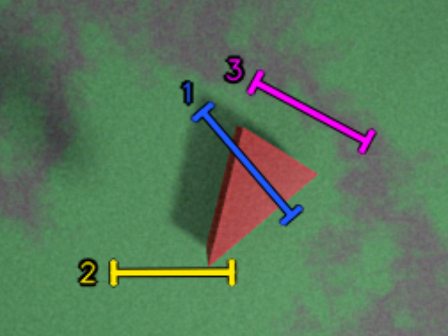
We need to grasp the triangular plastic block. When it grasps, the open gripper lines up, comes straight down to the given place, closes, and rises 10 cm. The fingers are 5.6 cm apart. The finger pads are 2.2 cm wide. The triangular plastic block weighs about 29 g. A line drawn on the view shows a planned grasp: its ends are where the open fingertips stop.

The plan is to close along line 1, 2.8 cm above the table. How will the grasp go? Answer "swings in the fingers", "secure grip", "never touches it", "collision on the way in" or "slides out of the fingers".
secure grip
